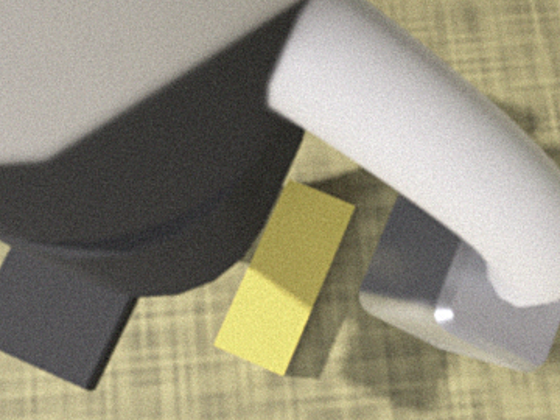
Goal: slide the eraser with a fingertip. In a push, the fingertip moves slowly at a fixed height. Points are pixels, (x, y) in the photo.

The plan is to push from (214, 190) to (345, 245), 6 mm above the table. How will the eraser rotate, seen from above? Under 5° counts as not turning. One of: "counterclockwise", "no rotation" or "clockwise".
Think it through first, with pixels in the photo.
In the photo, it goes mostly right.
The center of mass is at (285, 277).
The push's line passes above the center of mass.
Pushing right, above the center of mass, turns it clockwise.
Answer: clockwise
